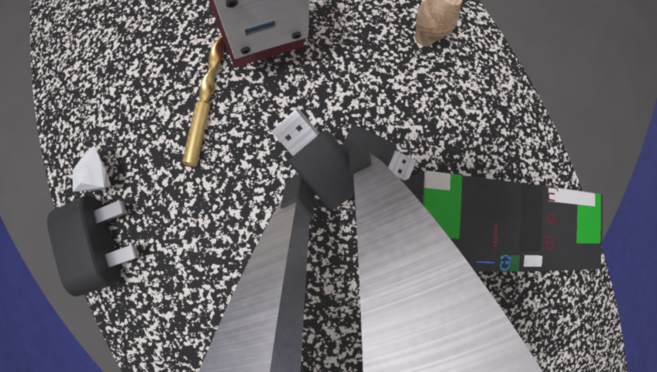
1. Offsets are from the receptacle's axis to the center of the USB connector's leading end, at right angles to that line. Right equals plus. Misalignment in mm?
-2.1 mm
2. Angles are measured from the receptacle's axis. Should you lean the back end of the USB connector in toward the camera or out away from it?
toward
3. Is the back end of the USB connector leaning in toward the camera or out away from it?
away
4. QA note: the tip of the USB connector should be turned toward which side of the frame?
Right
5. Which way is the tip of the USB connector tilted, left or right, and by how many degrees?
Left, 22 degrees
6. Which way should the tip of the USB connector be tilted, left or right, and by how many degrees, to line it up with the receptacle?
Right, 22 degrees
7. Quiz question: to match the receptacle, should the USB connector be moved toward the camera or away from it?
Toward it
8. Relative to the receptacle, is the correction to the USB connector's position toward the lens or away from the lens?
Toward the lens
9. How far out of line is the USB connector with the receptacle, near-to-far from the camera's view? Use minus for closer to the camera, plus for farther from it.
+2.7 mm
